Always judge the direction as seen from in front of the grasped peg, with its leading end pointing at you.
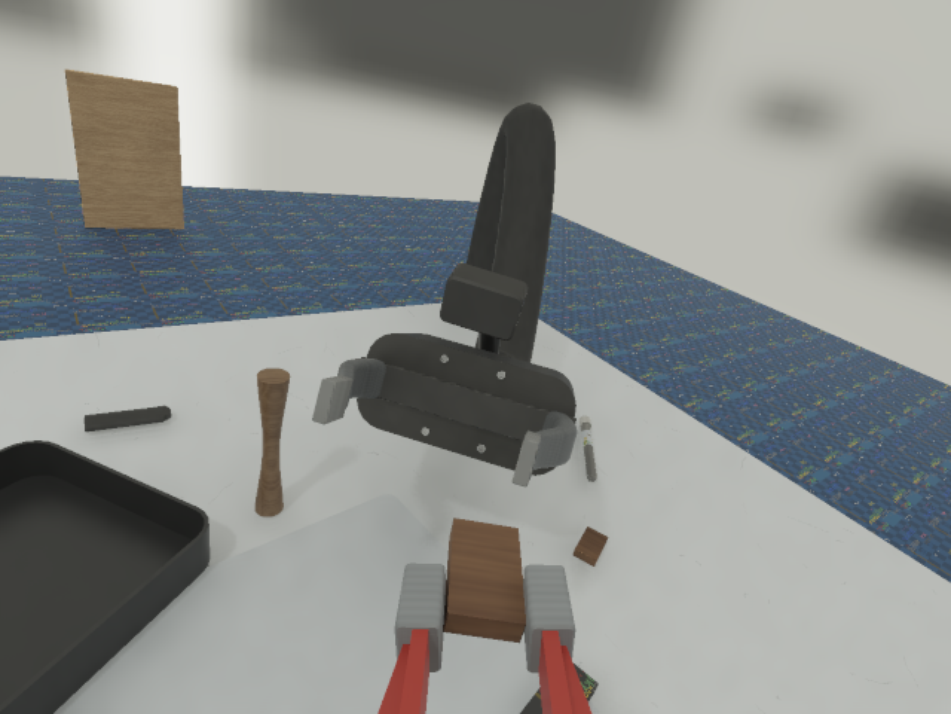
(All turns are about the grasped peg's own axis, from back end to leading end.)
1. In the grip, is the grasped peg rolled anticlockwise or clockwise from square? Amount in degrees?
10° anticlockwise
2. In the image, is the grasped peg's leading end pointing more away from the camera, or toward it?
Away
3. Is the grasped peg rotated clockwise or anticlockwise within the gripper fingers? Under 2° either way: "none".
Anticlockwise
